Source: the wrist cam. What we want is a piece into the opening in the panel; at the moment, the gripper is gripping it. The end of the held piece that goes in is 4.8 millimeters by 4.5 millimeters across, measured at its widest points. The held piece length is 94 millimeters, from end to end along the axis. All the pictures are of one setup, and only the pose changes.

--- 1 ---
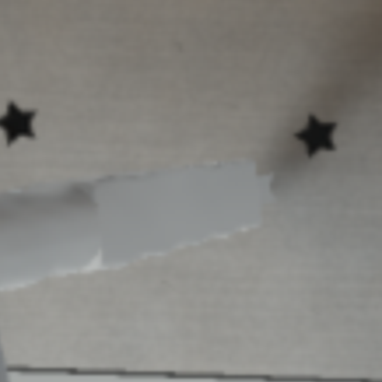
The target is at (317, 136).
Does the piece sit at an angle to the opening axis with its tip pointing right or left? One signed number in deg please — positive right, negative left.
3
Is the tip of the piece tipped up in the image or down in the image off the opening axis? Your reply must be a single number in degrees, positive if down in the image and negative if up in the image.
-1

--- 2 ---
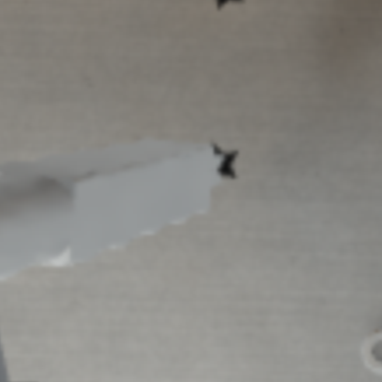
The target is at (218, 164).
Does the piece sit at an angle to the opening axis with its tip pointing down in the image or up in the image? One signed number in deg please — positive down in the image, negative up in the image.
-3
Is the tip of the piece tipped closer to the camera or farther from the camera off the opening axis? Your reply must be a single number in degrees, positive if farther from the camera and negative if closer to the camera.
0

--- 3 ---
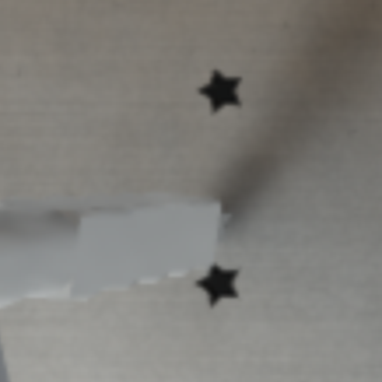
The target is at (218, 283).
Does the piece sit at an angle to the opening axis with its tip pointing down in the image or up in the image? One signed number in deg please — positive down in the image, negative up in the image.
2

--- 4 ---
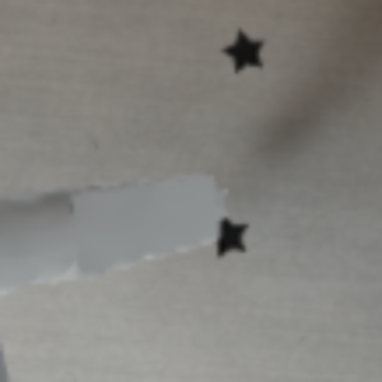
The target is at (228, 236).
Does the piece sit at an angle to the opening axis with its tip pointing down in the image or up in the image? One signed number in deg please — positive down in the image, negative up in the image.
0
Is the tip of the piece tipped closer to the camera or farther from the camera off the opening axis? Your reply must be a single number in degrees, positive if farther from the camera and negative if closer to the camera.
0

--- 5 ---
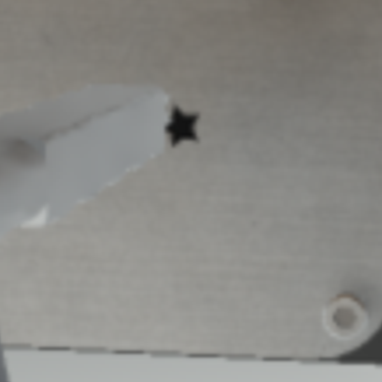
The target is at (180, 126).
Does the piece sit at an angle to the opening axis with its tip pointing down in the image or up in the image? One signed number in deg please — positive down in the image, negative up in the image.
-6
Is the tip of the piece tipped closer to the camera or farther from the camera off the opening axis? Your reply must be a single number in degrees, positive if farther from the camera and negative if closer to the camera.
3

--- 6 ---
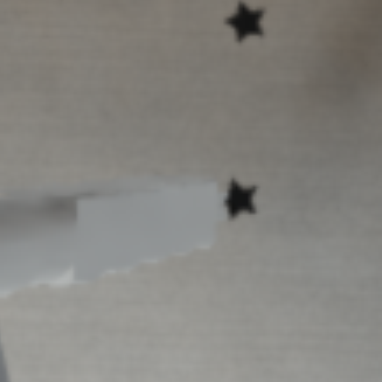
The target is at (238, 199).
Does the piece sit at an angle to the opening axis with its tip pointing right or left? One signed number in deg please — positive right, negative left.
0
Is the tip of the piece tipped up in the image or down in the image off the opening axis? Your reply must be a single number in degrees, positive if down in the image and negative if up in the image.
0

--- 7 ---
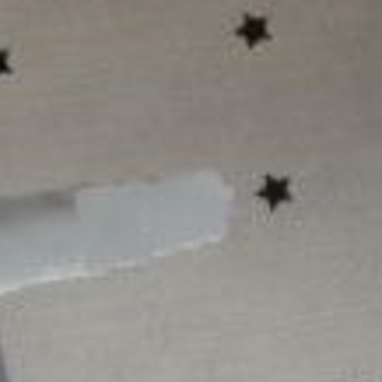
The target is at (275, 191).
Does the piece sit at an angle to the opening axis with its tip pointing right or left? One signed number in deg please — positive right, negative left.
0
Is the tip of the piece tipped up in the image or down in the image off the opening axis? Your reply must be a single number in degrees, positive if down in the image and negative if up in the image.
0
